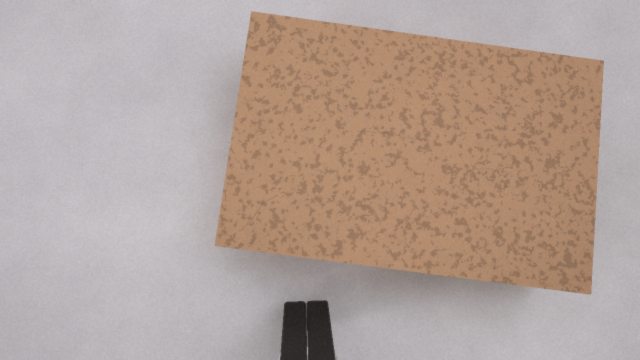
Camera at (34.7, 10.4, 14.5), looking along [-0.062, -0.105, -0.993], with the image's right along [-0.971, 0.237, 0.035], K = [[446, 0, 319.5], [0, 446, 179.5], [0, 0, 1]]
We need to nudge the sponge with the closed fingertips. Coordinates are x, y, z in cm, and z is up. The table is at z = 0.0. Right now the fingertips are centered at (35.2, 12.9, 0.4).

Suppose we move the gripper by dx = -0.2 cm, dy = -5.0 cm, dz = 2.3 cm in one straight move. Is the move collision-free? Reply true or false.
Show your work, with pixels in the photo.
Path of the gripper's tip: (306, 315) to (271, 142)
Height above the table: 0.4 cm to 2.8 cm
After 1.6 cm, a finger hits the sponge at (316, 254).
Answer: false
